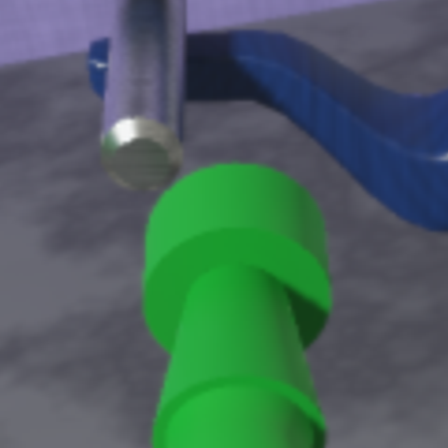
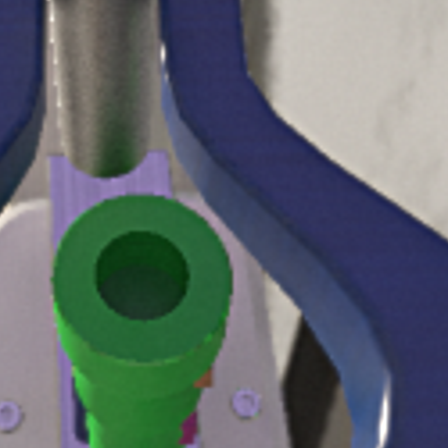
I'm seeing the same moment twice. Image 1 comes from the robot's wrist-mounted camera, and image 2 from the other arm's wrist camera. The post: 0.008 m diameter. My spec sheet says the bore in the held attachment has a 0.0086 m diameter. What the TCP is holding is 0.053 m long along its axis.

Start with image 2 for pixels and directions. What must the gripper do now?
Move the held attachment 3 mm left and 9 mm to the far side. Then guide it straight on.
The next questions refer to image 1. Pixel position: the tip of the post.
[141, 163]
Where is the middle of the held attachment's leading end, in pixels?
[235, 239]
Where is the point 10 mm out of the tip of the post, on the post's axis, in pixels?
[137, 228]
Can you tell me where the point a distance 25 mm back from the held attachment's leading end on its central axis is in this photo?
[239, 434]
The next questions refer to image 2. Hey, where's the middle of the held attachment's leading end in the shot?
[141, 274]
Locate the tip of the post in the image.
[106, 145]
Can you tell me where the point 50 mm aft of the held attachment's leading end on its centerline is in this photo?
[137, 436]
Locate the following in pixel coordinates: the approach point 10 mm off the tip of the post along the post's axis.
[107, 194]
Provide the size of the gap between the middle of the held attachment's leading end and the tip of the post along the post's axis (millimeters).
9 mm
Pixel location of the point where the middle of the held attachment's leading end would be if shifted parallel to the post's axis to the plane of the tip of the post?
[142, 235]
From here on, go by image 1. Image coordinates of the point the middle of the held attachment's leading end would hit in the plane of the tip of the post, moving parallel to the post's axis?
[234, 183]
